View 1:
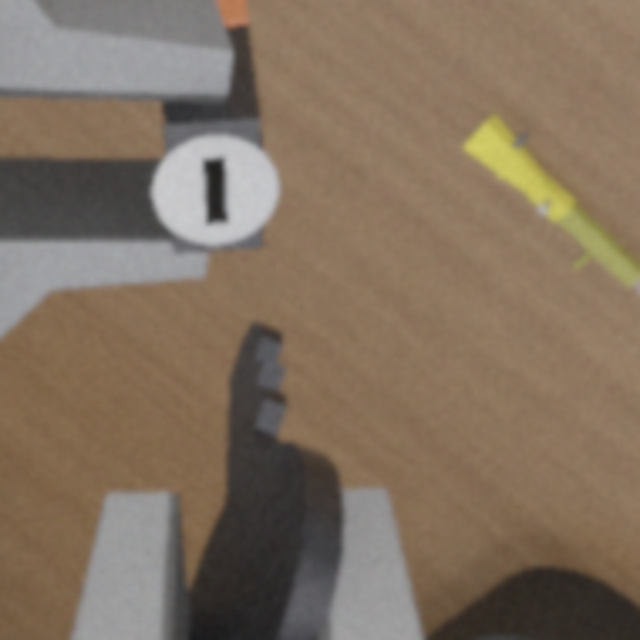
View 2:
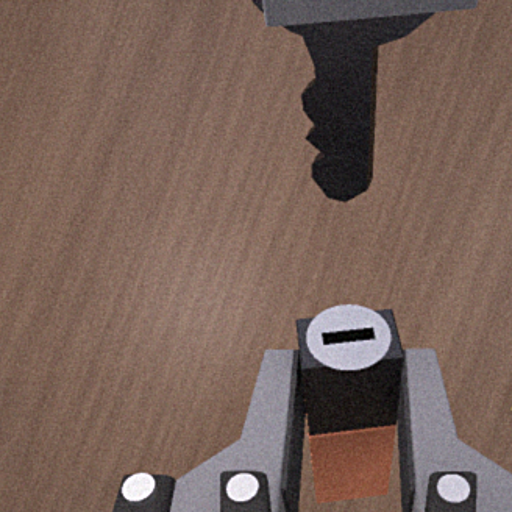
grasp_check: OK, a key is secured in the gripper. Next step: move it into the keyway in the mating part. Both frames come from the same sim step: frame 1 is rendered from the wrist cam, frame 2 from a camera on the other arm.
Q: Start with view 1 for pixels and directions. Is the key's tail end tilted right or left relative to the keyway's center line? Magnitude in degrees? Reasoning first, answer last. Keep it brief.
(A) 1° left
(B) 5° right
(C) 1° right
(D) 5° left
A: Tip at (258, 333)
30 mm back along its center line: (254, 551)
If it were straight, that would be at (282, 552)
The difference has a component of 27.4 px left
At about 11.37 px/mm, that's 27.4 / 11.37 = 2.4 mm
Its tail end leans asin(2.4 / 30) = 5° that way, so its tip points right
So: D

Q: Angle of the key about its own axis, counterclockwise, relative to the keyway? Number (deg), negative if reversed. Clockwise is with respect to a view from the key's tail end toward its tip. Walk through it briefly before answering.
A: Across its tip, its midline runs from (247, 329) to (268, 337)
Matched to the keyway, that would run from (246, 333) to (269, 333)
So it's rolled about 27° clockwise
So: -27

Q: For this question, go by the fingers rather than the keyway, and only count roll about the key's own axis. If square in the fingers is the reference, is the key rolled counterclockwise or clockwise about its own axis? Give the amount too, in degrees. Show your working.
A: Across its tip, its midline runs from (247, 329) to (268, 337)
Square in the fingers, that would run from (246, 333) to (269, 333)
So it's rolled about 27° clockwise
So: 27° clockwise

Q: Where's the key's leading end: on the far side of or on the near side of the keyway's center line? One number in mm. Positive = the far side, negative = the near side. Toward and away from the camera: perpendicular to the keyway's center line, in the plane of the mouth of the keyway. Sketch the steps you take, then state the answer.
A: View 1: tip at (258, 333), keyway at (215, 191)
View 2: tip at (339, 194), keyway at (348, 336)
Let g be the gap along the axis, d the offset away from view 1's camera, and s the offset to the right in view 1
s ≈ 3.1 mm
In view 1 it looks 14.5 mm out along the axis: 0.55 g + 0.83 d - 0.02 s = 14.5
In view 2 it looks -1.2 mm across the axis (right is positive): 0.98 d - 0.19 s = -1.2
Solving: g = 27.4 mm, d = -0.6 mm
So: -0.6
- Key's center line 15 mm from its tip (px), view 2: (337, 95)
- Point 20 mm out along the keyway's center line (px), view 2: (348, 249)
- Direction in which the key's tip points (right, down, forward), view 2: [0.01, 0.52, 0.86]
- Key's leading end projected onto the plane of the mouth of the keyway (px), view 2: (341, 323)
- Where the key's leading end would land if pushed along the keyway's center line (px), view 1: (241, 184)
